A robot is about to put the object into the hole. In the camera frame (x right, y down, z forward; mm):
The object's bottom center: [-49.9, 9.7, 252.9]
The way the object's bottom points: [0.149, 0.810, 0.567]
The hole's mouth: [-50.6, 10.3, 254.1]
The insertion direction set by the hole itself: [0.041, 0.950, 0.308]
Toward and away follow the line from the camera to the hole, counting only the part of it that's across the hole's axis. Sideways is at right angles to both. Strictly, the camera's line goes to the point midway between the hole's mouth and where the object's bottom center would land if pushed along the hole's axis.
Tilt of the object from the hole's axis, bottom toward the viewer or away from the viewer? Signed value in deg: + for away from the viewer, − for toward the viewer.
15
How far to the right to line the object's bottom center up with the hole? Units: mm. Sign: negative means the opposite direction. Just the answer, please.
-0.4
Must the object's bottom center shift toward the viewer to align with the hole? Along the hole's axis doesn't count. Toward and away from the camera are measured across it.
no
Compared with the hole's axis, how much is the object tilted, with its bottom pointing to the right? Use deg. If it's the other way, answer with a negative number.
10
